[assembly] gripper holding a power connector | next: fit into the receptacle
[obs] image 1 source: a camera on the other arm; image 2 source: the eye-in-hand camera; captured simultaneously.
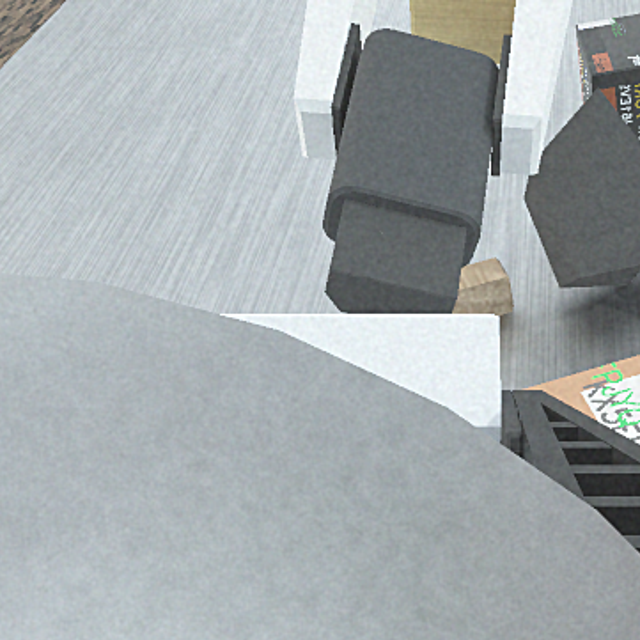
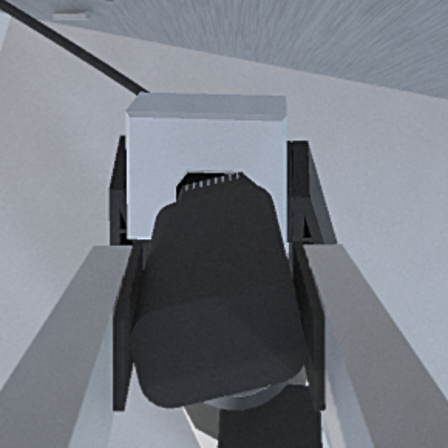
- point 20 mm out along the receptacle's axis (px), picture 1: x=374, y=260
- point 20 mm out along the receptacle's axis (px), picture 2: x=206, y=229
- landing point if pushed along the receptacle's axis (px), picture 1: x=385, y=384
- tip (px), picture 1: x=388, y=304
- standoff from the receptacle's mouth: 15 mm
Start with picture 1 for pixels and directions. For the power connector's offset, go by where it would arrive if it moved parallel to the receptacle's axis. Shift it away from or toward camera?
Toward
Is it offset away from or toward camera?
Away
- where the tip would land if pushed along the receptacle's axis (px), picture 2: x=222, y=172
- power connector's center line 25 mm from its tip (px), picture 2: x=217, y=247
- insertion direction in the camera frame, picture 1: [0.00, 0.88, -0.47]
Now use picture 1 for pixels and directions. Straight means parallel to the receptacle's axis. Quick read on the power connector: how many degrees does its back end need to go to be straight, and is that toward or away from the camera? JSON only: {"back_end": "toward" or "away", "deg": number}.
{"back_end": "toward", "deg": 3}
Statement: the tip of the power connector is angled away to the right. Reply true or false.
false
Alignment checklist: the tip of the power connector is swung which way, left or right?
left
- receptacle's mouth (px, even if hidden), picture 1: x=369, y=365
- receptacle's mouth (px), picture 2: x=214, y=192
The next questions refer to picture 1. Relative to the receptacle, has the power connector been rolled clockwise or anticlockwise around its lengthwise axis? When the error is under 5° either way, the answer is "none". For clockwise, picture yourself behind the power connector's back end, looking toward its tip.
anticlockwise
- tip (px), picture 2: x=216, y=198
